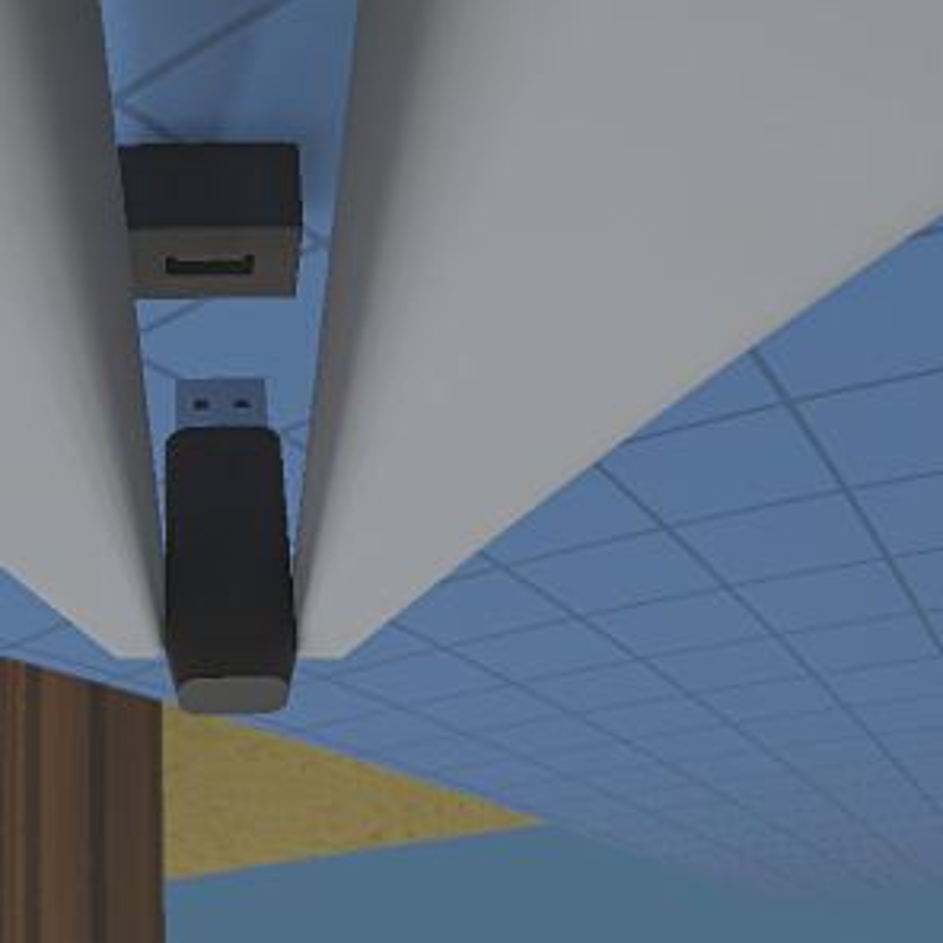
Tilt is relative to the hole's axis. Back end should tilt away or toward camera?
away
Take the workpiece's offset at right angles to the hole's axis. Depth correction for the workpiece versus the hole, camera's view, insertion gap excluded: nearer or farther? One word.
farther
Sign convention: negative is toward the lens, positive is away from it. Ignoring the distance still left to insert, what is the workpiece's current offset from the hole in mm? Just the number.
-4.0
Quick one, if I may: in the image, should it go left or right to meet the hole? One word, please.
left
